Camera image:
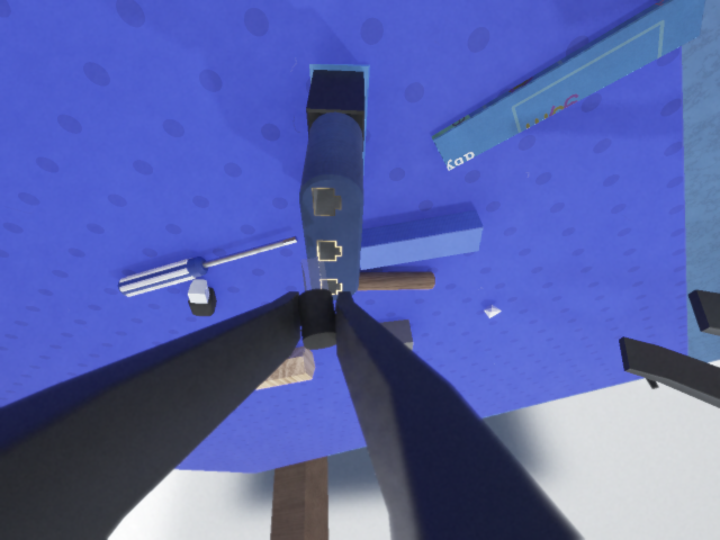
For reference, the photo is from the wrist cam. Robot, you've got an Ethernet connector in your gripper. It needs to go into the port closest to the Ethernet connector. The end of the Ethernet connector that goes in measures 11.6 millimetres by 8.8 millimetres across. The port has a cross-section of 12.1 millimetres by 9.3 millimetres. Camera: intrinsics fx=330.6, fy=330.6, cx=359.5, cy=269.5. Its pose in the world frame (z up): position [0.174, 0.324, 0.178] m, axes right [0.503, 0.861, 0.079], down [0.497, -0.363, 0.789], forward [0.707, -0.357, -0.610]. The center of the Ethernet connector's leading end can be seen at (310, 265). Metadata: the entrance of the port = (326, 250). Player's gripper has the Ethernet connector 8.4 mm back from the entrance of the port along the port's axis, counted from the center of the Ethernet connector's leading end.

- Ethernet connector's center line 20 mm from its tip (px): (317, 310)
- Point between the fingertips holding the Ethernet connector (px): (319, 315)
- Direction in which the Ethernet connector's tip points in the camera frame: [-0.19, -0.85, 0.49]
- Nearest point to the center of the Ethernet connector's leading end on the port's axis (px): (325, 266)
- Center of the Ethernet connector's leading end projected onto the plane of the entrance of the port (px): (312, 250)
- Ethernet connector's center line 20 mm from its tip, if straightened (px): (306, 307)
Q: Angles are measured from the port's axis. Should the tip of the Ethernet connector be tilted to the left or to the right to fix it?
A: The tip should be tilted to the right.
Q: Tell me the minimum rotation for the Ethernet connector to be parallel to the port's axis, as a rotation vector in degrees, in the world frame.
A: [5, -12, -1]
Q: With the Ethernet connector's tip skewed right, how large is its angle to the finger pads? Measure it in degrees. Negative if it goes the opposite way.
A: -11
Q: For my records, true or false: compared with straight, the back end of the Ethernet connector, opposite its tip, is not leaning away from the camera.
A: False
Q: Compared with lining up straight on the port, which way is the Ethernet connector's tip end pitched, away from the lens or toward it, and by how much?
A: Toward the lens, 6°
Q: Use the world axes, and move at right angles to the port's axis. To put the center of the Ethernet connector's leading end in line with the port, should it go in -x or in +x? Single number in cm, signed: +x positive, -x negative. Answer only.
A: 0.35
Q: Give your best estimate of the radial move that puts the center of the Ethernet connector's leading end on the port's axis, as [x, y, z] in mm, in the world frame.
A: [3.5, 4.9, 0.4]
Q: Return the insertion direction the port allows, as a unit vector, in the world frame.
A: [0.04, 0.06, -1.00]
